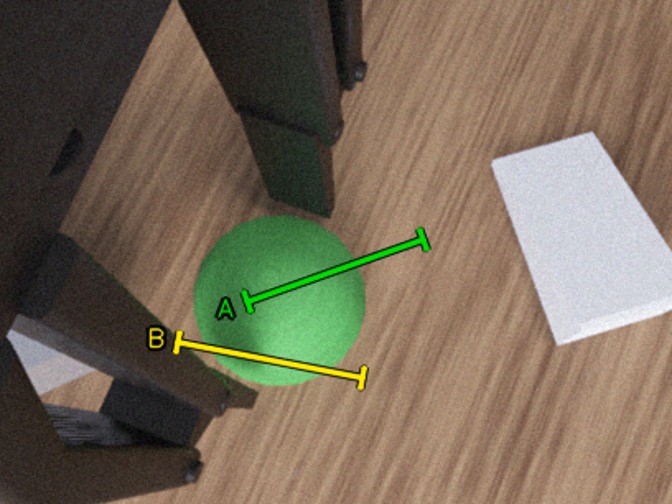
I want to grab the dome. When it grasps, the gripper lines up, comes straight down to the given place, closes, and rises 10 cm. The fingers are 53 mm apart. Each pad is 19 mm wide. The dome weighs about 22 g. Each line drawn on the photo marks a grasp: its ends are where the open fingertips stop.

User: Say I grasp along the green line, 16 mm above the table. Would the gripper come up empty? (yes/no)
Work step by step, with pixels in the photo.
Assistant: Open fingertips: (247, 301) and (423, 239)
Way in: a finger hits the dome at (241, 294).
Answer: yes
